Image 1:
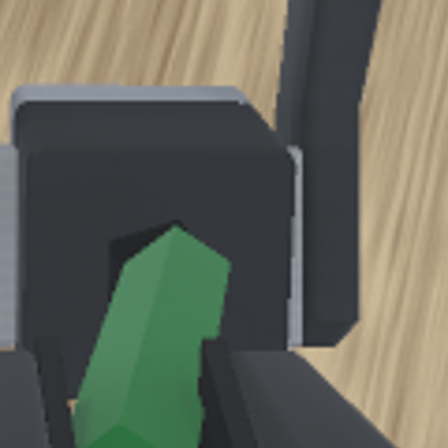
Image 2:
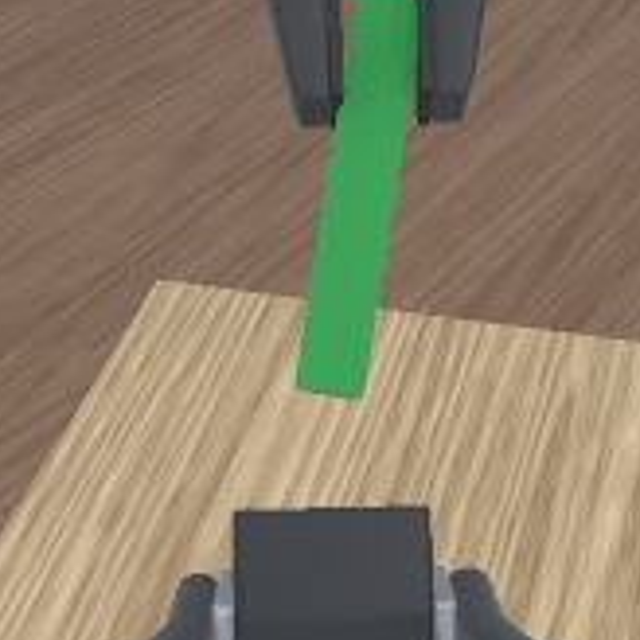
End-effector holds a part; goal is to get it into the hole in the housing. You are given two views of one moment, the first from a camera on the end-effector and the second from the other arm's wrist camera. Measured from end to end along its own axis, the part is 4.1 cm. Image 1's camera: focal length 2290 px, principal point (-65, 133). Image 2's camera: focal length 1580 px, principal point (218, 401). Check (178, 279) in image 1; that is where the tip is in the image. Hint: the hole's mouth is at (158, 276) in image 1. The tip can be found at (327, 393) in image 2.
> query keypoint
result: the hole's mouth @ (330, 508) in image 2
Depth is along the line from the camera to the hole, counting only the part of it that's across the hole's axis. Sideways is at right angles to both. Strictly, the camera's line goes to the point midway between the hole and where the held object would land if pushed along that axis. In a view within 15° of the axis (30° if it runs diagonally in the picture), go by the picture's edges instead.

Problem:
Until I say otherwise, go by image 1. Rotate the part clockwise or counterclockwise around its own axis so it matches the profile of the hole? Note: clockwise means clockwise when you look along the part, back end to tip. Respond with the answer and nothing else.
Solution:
Clockwise
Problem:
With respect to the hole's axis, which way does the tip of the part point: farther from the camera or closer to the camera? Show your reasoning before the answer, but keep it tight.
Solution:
Tip at (178, 279)
30 mm back along its center line: (140, 425)
If it were straight, that would be at (245, 431)
The difference has a component of 42.3 px closer to the camera
At about 17.9 px/mm, that's 42.3 / 17.9 = 2.4 mm
Its back end leans asin(2.4 / 30) = 5° that way, so its tip points farther from the camera
Answer: Farther
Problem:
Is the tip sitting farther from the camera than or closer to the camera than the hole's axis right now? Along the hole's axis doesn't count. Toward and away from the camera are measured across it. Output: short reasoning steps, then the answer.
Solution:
Image 1: tip at (178, 279), hole at (158, 276)
Image 2: tip at (327, 393), hole at (330, 508)
Let g be the gap along the axis, d the offset away from image 1's camera, and s the offset to the right in image 1
s ≈ 1.2 mm
In image 1 it looks 0.7 mm out along the axis: 0.29 g + 0.96 d - 0.01 s = 0.7
In image 2 it looks 11.4 mm out along the axis: 1.0 g - 0.01 d = 11.4
Solving: g = 11.4 mm, d = -2.7 mm
Answer: Closer
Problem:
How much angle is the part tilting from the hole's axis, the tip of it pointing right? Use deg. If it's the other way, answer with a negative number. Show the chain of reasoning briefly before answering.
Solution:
Tip at (178, 279)
30 mm back along its center line: (140, 425)
If it were straight, that would be at (245, 431)
The difference has a component of 94.4 px left
At about 18.88 px/mm, that's 94.4 / 18.88 = 5.0 mm
Its back end leans asin(5.0 / 30) = 10° that way, so its tip points right
Answer: 10
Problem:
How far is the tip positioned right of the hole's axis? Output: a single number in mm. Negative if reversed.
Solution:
1.2
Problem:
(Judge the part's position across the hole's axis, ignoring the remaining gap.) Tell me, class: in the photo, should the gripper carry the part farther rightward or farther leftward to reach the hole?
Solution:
It should carry it farther leftward.
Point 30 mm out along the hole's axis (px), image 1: (215, 413)
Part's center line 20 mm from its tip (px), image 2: (359, 196)
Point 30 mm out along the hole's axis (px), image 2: (322, 213)
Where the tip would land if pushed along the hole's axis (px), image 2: (331, 508)
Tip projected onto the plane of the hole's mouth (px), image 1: (158, 236)
